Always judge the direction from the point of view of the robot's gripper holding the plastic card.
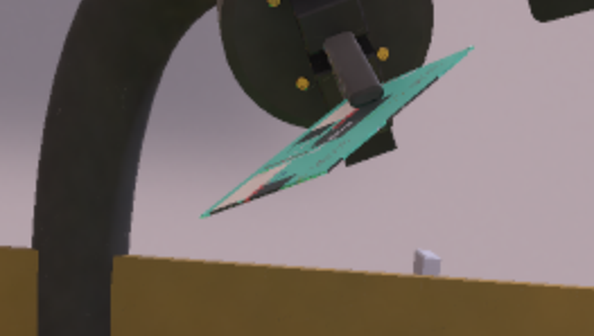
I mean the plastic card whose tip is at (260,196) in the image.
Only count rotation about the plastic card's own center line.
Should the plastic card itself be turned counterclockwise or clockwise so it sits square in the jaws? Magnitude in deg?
counterclockwise, 12°
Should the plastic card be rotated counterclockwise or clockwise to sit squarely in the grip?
counterclockwise
